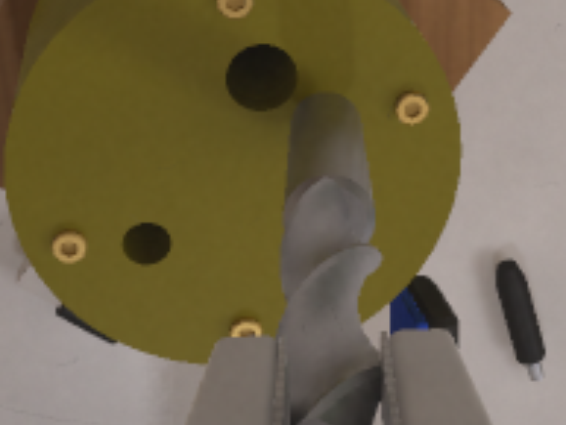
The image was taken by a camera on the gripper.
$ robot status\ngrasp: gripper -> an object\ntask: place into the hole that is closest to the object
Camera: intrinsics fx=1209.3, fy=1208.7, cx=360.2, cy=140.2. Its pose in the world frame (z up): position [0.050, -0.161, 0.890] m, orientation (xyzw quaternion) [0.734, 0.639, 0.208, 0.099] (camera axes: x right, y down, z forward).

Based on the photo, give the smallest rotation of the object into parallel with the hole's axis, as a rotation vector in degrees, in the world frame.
[-7, 11, 0]
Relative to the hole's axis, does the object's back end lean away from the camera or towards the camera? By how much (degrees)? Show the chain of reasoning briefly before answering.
If it were straight, the object would be seen about 25° from end-on
It's seen about 14° from end-on
Its back end leans 25 - 14 = 11° towards the camera, so its leading end points away from the camera
Final answer: Towards, 11°
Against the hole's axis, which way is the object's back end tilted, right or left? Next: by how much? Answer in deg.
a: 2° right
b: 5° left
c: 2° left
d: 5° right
b
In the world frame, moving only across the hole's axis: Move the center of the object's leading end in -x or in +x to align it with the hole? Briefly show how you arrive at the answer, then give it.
Move right ≈ -7.7 mm, along [-0.18, 0.98, 0.00]
Move away from the camera ≈ -9.8 mm, along [0.98, 0.18, 0.00]
x: -7.7 × -0.18 + -9.8 × 0.98 = -8.2 mm
Final answer: -x
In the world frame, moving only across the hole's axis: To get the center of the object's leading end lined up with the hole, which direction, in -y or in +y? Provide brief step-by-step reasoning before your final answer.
Move right ≈ -7.7 mm, along [-0.18, 0.98, 0.00]
Move away from the camera ≈ -9.8 mm, along [0.98, 0.18, 0.00]
y: -7.7 × 0.98 + -9.8 × 0.18 = -9.3 mm
Final answer: -y
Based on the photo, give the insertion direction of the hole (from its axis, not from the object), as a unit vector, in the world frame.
[0.00, 0.00, -1.00]
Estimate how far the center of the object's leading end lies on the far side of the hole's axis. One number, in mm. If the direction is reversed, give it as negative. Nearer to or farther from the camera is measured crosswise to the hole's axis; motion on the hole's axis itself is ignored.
9.8
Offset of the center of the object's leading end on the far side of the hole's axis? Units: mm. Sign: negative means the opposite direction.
9.8
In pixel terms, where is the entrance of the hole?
(261,78)
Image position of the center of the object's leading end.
(325,124)
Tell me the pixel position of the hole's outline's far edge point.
(272,109)
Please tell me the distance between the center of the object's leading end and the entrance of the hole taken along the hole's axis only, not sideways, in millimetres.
4.7 mm
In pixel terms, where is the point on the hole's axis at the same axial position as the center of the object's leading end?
(264,88)
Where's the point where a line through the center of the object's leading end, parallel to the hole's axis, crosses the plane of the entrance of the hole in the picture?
(321,113)
